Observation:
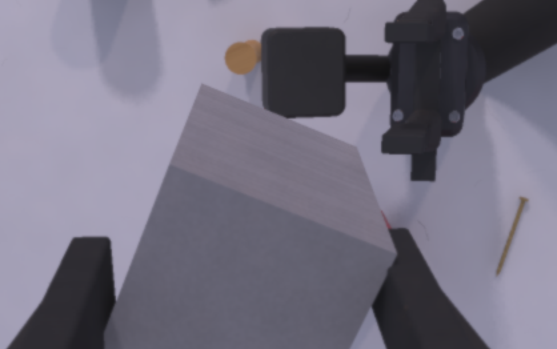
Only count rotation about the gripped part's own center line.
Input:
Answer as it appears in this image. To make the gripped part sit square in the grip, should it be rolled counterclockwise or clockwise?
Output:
counterclockwise
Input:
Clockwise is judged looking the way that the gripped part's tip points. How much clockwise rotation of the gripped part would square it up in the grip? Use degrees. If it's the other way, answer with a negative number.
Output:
-23.3
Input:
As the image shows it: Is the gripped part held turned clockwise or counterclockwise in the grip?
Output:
clockwise
